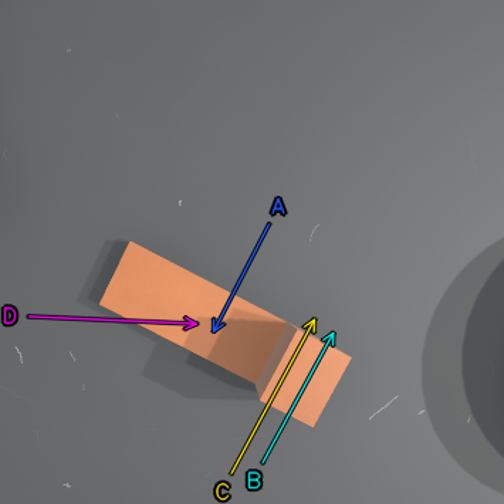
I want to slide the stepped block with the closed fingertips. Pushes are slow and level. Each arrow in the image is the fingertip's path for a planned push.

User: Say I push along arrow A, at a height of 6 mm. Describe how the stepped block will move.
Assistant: It slides, and turns counterclockwise by about 30° (seen from above).

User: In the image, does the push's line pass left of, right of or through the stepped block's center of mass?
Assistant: Left of it

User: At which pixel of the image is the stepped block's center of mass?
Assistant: [250, 343]

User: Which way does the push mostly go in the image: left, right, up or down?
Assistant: down

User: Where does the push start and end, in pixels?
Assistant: From [269, 223] to [213, 331]
